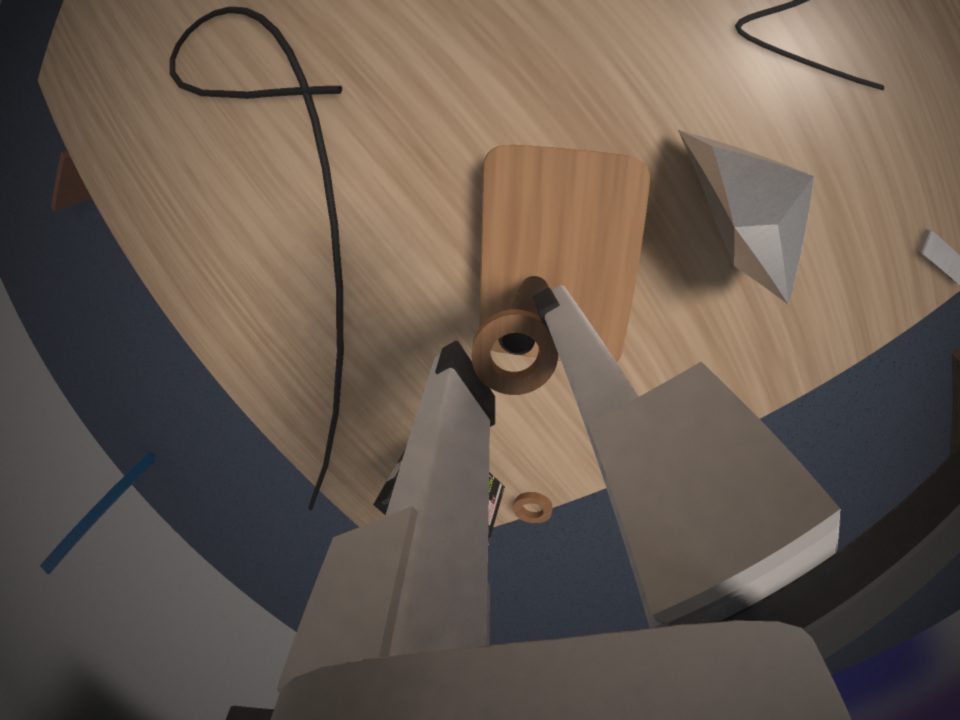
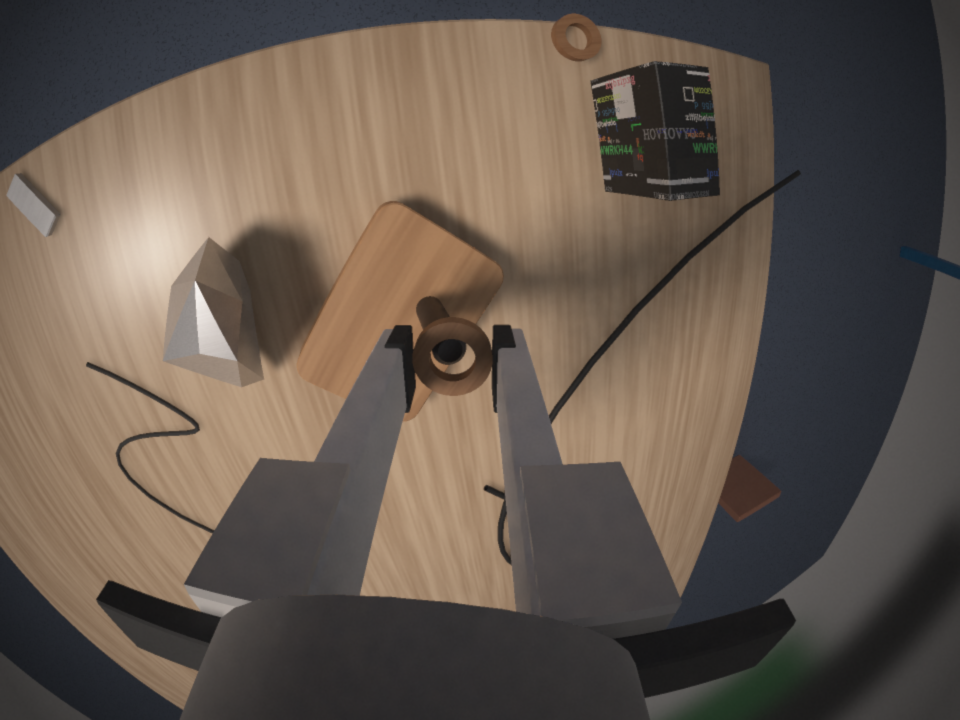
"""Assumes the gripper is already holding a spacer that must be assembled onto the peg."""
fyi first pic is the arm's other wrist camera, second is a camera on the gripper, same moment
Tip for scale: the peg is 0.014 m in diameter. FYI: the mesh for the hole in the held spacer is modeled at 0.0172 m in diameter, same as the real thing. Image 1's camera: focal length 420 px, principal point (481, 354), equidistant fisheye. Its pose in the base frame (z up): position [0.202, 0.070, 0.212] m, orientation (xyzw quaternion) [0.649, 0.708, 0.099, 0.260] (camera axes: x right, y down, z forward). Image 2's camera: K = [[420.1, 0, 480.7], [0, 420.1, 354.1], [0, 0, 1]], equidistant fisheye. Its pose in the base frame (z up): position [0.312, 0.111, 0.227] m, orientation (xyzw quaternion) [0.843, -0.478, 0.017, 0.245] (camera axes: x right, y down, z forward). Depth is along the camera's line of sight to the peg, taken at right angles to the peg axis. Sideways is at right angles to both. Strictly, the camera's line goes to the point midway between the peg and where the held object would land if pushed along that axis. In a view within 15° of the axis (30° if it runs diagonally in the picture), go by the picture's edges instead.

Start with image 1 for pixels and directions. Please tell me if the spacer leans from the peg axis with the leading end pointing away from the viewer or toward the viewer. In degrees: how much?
Away, 10°
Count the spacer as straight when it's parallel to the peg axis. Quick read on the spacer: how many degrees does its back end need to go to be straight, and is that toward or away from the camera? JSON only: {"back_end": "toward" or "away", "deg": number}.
{"back_end": "away", "deg": 10}
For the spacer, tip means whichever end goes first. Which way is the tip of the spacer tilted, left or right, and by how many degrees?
Left, 10 degrees
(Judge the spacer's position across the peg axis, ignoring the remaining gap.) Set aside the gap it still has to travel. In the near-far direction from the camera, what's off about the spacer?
It's too far from the camera.
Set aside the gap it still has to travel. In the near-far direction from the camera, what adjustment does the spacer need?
Move it nearer the camera.
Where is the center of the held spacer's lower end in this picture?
(514, 349)
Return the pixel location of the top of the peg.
(515, 341)
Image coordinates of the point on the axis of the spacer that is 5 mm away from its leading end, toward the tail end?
(515, 354)
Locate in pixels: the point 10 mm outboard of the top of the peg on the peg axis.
(510, 354)
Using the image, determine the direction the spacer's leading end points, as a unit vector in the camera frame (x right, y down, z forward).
[0.02, -0.38, 0.92]
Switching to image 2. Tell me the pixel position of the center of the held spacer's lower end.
(453, 353)
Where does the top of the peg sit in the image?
(450, 350)
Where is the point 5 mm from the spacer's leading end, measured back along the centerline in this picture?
(452, 359)
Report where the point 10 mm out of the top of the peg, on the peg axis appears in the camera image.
(455, 361)
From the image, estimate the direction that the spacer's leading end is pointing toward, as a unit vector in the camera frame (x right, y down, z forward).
[-0.02, -0.40, 0.92]
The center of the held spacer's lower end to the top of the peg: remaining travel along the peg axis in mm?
4.9 mm
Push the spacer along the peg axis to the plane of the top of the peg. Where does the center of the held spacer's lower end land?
(450, 348)
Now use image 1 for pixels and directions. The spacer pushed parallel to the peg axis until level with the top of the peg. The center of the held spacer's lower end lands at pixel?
(516, 343)
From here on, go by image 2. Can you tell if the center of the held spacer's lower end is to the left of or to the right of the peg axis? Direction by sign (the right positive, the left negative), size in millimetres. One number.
0.4
